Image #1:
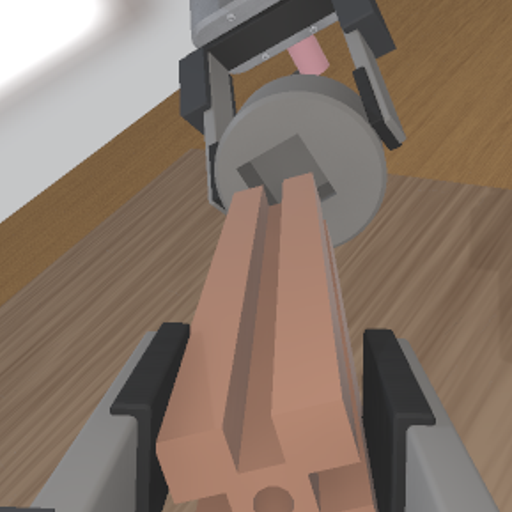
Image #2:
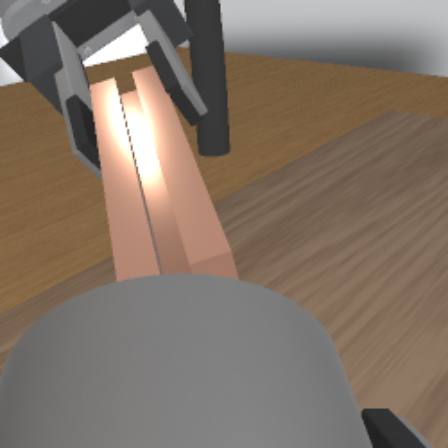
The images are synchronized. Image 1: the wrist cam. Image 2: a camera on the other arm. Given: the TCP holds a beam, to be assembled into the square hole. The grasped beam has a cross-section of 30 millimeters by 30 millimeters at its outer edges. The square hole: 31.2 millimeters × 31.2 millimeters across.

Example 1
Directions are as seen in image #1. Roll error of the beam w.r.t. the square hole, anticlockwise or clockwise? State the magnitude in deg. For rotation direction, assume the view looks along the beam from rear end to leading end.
17° clockwise
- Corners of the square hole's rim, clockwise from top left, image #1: (235, 168), (297, 133), (337, 194), (275, 227)
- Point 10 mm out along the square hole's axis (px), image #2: (194, 351)

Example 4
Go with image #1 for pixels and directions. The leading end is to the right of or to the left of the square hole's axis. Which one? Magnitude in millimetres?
3.0 mm right
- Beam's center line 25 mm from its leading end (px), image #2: (172, 246)
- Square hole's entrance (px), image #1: (286, 181)

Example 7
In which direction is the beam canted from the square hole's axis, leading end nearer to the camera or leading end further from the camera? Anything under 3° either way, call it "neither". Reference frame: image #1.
Further
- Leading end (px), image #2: (188, 307)
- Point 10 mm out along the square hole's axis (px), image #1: (283, 190)
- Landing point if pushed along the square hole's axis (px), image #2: (197, 398)
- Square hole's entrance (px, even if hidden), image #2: (198, 387)
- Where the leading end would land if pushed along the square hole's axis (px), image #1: (291, 189)
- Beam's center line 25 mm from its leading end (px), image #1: (282, 247)

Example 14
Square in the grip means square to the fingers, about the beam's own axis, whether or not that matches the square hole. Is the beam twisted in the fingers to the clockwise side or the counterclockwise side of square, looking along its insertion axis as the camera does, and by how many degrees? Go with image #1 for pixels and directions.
the counterclockwise side, 17 degrees

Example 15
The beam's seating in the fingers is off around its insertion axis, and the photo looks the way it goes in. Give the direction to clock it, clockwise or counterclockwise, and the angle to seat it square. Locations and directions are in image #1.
clockwise, 17°

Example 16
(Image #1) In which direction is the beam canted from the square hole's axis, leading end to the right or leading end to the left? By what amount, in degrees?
4° left

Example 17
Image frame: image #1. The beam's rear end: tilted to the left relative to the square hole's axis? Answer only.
No
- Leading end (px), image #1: (283, 219)

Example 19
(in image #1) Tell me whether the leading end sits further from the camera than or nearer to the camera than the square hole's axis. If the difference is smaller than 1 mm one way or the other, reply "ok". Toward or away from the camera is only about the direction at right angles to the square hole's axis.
Further

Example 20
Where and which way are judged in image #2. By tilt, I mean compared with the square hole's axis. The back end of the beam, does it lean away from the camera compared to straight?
No

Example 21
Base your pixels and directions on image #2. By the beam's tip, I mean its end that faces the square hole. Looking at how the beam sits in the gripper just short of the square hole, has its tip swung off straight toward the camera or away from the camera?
Its tip has swung 2° away from the camera.
